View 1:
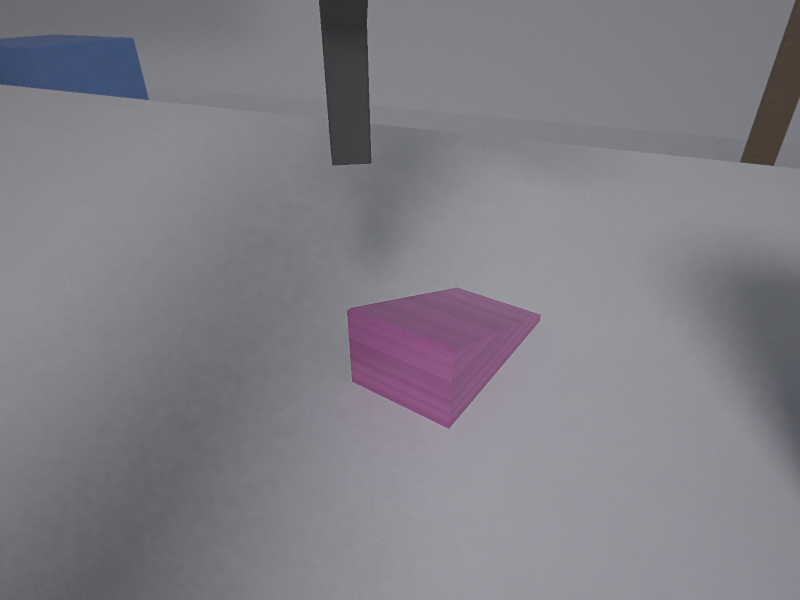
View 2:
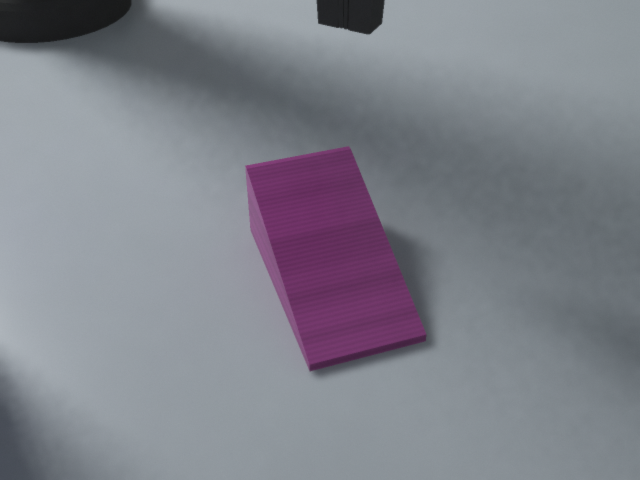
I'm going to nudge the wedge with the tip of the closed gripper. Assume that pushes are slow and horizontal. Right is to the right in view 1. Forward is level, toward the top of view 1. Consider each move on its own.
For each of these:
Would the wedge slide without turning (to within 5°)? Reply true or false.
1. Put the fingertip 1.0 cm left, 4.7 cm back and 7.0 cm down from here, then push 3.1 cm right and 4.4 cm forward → true
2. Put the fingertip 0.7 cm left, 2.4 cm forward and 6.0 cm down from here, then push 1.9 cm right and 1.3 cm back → false
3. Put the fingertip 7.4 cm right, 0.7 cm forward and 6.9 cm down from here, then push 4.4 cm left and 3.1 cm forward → false
